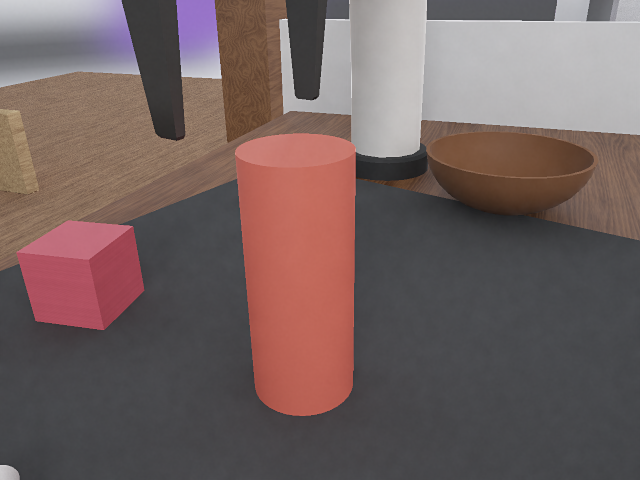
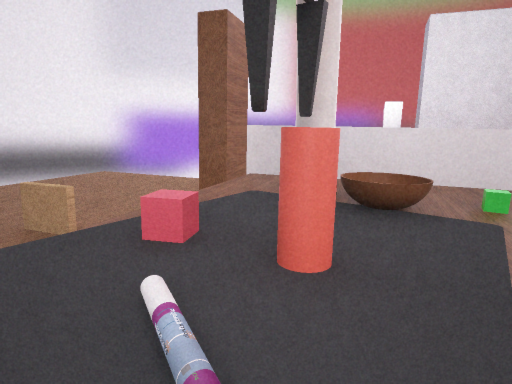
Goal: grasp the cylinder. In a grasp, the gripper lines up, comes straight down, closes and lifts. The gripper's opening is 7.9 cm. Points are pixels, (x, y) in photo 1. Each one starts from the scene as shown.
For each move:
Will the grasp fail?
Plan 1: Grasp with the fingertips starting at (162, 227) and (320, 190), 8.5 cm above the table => Yes.
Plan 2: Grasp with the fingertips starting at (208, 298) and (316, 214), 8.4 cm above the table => Yes.
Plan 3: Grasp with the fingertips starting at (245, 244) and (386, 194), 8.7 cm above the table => No.
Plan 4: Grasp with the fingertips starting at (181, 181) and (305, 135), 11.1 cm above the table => Yes.
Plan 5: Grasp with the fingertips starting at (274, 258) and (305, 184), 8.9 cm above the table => No.
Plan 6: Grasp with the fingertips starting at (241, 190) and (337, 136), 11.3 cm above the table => No.
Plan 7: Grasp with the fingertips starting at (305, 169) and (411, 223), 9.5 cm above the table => Yes.
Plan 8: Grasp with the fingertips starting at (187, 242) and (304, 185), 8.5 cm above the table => Yes.
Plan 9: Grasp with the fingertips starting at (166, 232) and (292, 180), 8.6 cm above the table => Yes.
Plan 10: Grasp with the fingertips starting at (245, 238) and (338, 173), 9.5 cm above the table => No.
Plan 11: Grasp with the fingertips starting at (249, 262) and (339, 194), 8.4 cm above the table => No.
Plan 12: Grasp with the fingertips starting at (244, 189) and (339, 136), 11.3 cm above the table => No.
